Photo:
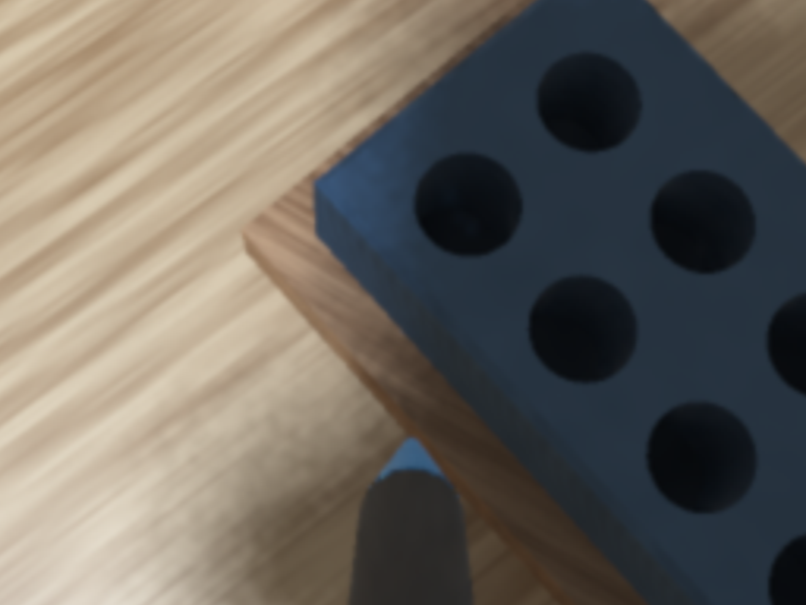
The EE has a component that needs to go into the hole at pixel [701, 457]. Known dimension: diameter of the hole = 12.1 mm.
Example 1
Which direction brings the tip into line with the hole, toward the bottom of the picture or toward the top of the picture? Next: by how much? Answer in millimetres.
down, 0.6 mm
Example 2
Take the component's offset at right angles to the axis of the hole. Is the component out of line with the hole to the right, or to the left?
left
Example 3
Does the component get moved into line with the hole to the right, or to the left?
right
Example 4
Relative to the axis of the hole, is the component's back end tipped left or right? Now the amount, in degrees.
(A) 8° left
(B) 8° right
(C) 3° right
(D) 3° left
D
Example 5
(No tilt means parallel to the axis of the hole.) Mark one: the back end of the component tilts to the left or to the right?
left
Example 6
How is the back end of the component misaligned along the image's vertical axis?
Tilted down
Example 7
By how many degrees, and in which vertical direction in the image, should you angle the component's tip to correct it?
24° down
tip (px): (411, 447)
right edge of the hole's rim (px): (757, 457)
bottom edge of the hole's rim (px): (704, 514)
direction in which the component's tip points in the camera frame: [0.00, -0.19, 0.98]
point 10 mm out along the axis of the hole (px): (729, 445)
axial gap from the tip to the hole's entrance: 2.3 mm
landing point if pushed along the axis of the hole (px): (410, 449)
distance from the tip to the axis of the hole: 31.3 mm
